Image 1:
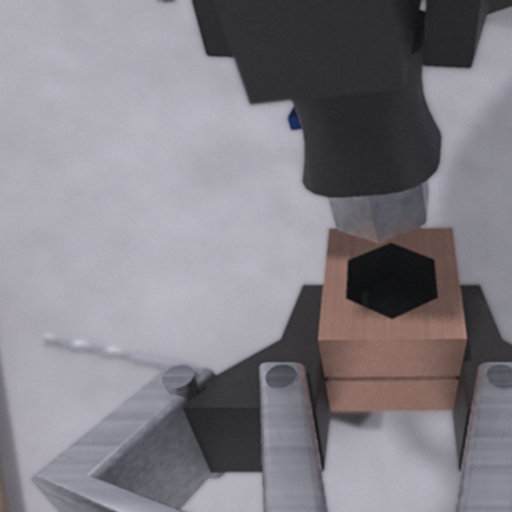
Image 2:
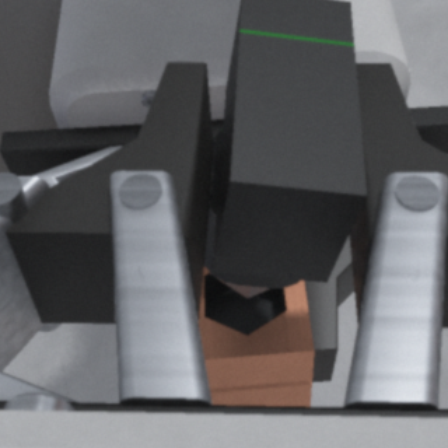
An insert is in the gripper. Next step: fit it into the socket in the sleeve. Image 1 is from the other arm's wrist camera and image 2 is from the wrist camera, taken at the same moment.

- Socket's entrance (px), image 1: (391, 278)
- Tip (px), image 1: (384, 213)
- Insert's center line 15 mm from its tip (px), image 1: (365, 115)
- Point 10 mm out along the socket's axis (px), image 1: (391, 233)
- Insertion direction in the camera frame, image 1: [0.00, 0.64, 0.77]
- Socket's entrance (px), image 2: (244, 293)
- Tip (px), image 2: (249, 258)
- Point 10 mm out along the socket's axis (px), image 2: (242, 260)
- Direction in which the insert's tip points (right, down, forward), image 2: [-0.14, 0.66, 0.74]
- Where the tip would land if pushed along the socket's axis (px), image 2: (250, 299)
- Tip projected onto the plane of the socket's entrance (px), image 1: (384, 272)

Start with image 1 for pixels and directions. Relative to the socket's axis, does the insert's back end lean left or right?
Left

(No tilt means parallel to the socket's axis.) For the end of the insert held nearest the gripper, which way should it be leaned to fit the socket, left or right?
right

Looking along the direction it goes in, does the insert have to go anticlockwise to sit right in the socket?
Yes

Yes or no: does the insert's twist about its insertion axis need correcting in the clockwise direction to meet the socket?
No

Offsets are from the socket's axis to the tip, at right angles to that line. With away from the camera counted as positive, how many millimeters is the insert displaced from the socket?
1.4 mm

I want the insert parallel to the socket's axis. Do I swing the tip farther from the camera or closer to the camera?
Farther

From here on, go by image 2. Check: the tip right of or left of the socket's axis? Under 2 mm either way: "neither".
neither

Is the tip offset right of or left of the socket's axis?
Right
